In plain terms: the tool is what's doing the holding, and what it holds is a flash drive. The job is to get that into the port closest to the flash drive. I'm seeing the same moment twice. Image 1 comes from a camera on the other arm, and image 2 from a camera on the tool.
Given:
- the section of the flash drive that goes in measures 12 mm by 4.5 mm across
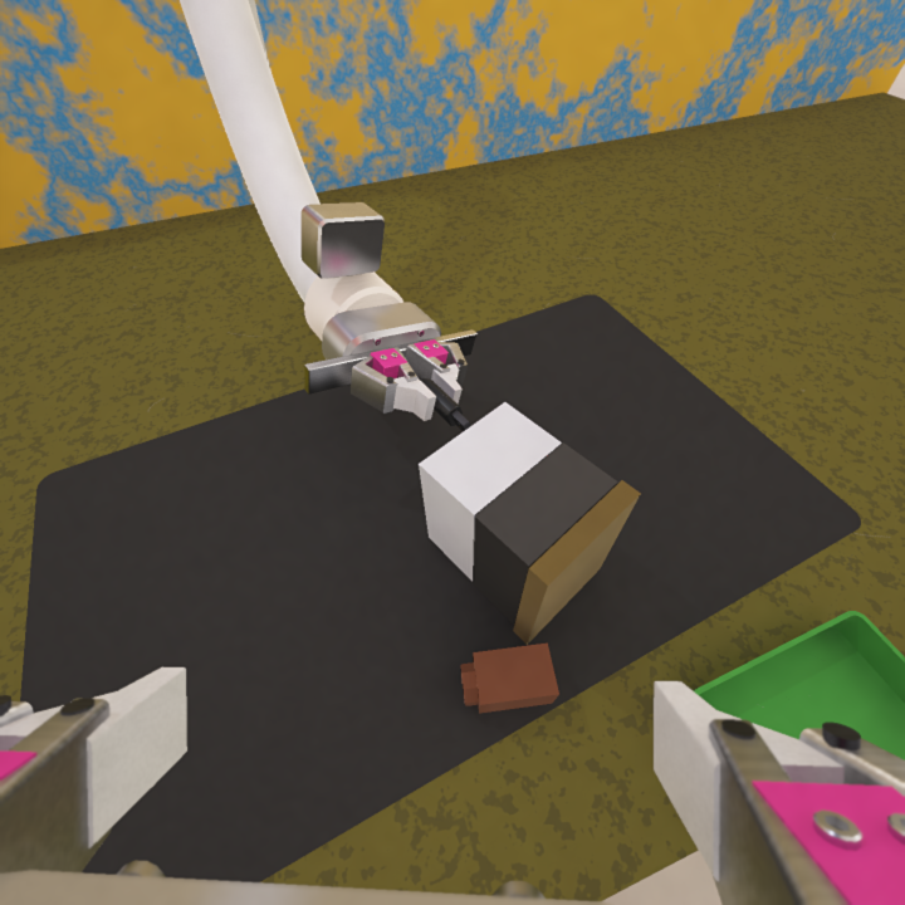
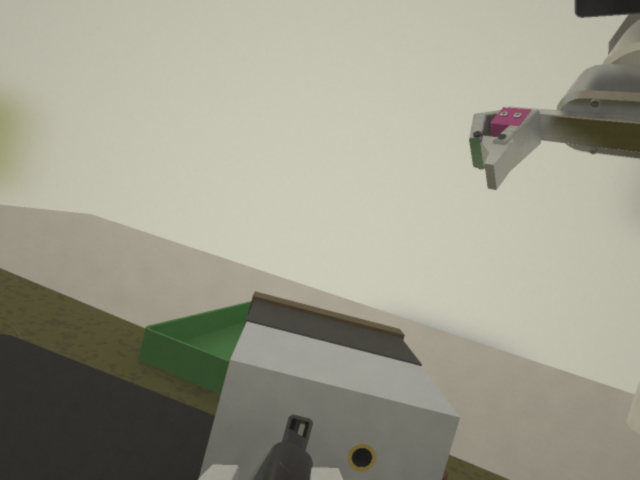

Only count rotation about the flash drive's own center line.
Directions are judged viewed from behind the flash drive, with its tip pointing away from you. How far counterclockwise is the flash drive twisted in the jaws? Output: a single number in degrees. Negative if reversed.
-31

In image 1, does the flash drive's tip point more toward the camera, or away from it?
Toward

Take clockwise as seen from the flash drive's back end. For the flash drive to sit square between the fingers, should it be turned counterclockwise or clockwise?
Counterclockwise

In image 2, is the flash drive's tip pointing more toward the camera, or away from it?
Away
